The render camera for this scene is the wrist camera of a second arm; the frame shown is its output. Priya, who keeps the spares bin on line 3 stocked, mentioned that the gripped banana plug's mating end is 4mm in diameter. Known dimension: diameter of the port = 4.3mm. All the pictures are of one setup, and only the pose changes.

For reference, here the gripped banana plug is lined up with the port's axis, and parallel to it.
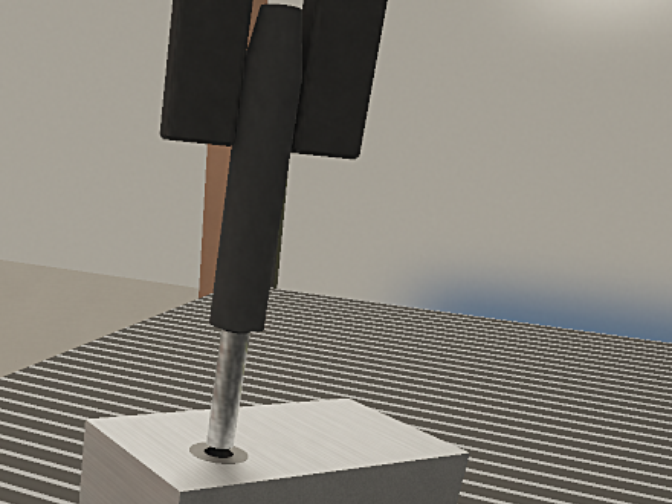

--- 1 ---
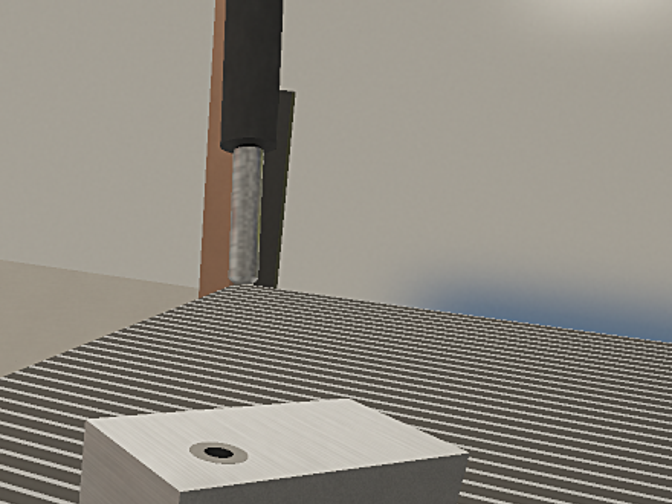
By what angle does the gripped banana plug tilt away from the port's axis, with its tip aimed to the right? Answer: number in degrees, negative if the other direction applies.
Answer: 6
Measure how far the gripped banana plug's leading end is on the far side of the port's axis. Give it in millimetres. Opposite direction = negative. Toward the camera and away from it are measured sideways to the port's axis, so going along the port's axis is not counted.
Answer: 0.0
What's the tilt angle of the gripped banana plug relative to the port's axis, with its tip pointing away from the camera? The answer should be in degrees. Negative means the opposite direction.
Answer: -17
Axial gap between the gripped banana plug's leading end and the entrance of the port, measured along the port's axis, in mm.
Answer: 24.7 mm

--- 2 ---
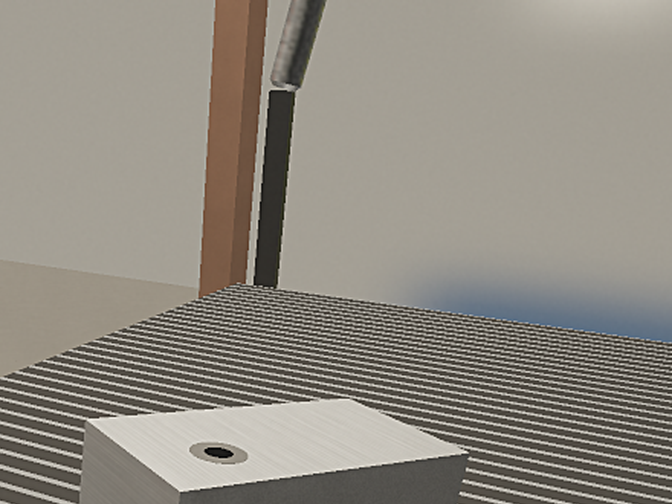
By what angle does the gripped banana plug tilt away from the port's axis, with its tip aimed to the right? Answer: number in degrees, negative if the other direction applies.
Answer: -8
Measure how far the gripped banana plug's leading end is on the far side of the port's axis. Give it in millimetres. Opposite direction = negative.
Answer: -2.7
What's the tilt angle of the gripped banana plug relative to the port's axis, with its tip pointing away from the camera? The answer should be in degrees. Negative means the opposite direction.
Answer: 6
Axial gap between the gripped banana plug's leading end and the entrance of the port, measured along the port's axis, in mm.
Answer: 48.8 mm

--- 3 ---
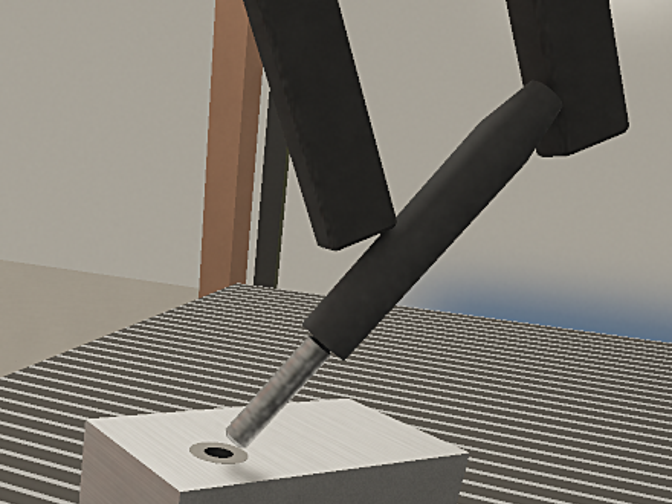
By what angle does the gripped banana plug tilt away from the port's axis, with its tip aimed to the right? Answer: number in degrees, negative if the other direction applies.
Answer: -33
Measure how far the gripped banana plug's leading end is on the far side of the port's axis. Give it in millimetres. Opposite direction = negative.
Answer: -4.2
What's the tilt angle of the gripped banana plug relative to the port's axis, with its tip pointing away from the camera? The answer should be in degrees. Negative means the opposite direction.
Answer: -5
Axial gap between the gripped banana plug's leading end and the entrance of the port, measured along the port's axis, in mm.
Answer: 3.6 mm

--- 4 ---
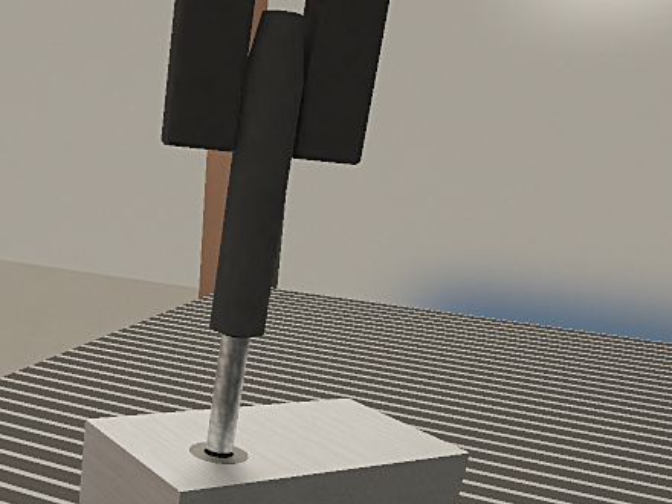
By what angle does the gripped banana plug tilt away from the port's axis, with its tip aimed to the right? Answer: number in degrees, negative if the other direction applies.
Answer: 0
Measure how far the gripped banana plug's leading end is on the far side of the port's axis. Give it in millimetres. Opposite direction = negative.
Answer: 0.0
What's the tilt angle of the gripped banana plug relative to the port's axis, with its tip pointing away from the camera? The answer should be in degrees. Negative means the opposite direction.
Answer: 0
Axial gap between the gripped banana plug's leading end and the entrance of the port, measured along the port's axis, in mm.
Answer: 0.2 mm

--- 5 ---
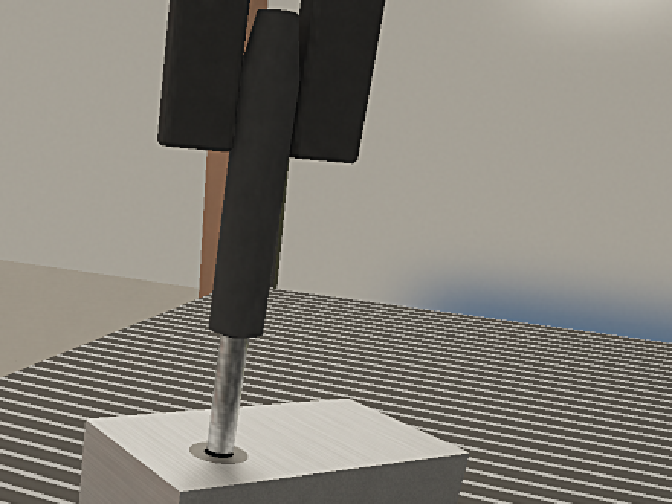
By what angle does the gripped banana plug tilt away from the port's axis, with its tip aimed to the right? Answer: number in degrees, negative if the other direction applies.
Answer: 0
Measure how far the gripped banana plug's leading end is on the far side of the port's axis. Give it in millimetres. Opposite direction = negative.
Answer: 0.0
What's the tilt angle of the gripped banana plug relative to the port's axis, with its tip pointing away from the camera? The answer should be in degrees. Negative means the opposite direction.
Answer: 1
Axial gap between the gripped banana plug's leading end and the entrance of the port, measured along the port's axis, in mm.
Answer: 0.2 mm

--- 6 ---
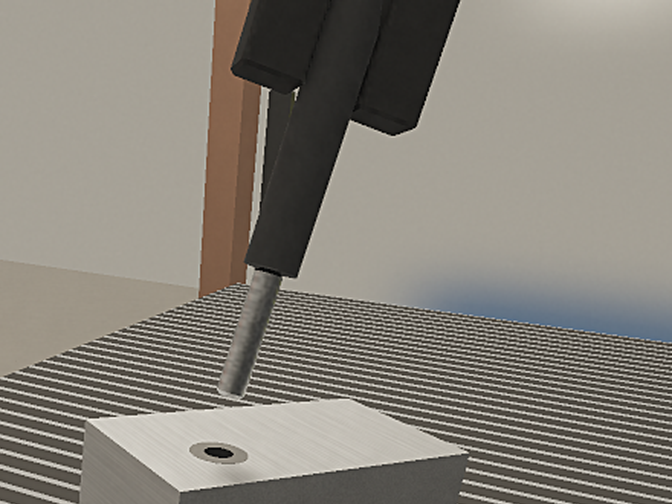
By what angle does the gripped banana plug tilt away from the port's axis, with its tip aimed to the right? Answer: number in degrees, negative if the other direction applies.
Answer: -10
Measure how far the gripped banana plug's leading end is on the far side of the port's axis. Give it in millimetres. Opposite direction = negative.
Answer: -2.2
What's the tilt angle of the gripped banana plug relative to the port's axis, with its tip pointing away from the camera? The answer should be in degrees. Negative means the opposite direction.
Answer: -12
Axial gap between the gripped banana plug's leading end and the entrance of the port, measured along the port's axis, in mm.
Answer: 9.3 mm

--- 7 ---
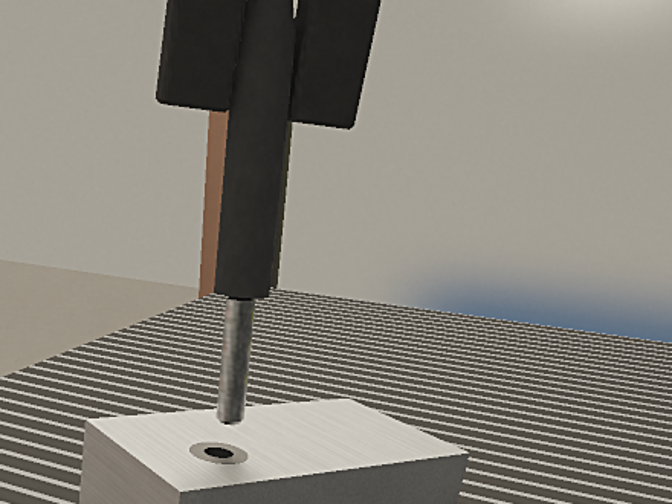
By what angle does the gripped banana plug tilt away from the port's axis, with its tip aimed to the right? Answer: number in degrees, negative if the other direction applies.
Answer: 3
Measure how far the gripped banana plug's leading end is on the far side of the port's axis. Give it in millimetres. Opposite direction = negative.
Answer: -0.6
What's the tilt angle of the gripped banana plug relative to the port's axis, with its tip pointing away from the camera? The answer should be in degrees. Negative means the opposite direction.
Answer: -4
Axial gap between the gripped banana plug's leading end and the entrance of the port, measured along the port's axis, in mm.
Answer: 5.0 mm
